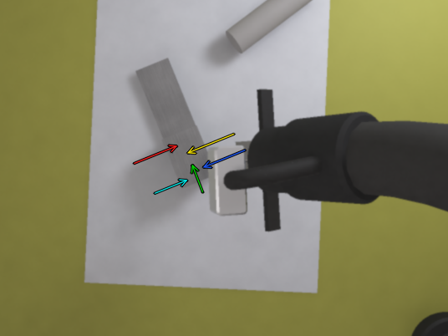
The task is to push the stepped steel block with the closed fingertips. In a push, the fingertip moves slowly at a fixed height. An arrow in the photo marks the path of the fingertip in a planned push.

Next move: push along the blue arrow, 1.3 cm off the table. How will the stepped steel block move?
It slides, and turns clockwise by about 10° (seen from above).

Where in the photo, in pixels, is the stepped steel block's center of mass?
(183, 142)

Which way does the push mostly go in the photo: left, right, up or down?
left

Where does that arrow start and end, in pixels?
From (245, 150) to (203, 167)
